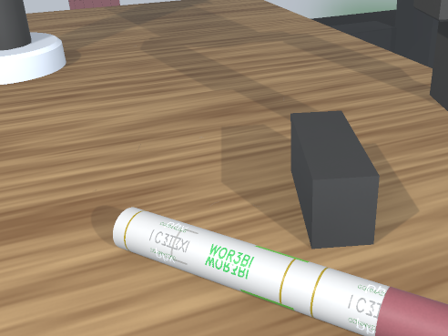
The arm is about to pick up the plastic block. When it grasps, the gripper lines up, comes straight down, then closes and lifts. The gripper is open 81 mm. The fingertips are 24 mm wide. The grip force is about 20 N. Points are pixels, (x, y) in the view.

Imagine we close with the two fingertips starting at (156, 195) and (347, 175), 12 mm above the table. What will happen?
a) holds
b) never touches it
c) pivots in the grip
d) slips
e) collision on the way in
e
